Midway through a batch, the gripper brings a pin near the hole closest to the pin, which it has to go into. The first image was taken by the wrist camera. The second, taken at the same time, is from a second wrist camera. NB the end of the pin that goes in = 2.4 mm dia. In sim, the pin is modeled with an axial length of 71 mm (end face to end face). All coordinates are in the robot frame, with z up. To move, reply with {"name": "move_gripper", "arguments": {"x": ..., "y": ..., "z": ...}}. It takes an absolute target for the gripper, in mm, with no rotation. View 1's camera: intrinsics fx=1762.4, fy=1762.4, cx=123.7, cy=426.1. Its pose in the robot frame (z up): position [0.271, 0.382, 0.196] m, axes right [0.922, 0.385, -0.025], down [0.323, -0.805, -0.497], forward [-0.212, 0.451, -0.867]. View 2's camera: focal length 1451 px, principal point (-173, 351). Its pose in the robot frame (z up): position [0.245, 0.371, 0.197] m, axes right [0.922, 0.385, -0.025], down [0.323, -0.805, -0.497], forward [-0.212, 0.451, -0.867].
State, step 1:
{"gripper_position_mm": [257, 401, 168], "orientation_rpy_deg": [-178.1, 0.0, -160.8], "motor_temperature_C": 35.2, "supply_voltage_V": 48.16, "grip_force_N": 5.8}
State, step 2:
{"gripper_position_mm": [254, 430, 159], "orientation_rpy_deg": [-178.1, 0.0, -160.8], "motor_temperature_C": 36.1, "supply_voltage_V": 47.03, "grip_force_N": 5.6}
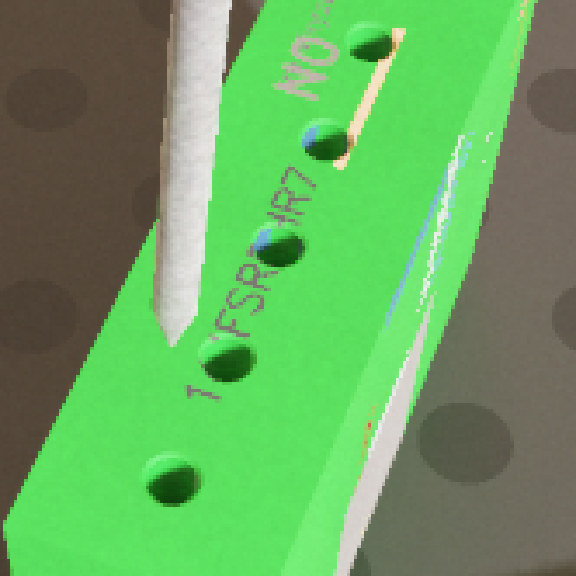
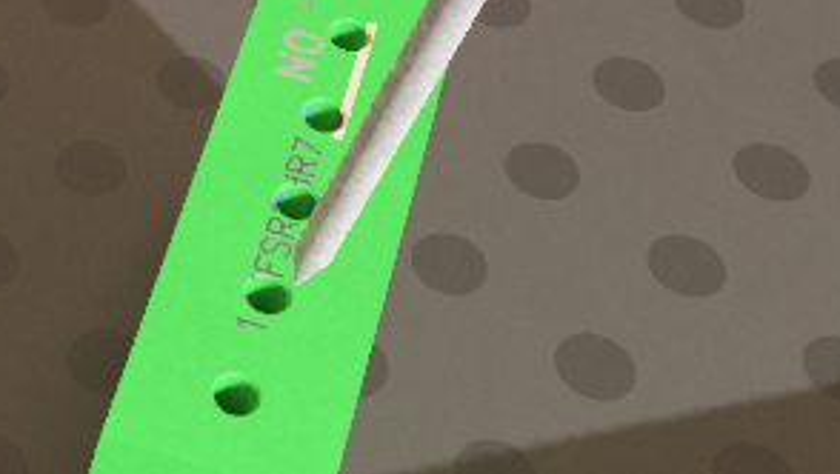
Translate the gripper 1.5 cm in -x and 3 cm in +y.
{"name": "move_gripper", "arguments": {"x": 239, "y": 460, "z": 159}}

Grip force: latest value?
5.6 N

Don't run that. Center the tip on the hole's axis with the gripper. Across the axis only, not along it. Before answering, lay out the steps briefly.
Now at [254, 430, 159]
Move by [0, 1, 0]
x: 254 + 0 = 254
y: 430 + 1 = 431
z: 159 + 0 = 159
So: {"name": "move_gripper", "arguments": {"x": 254, "y": 431, "z": 159}}
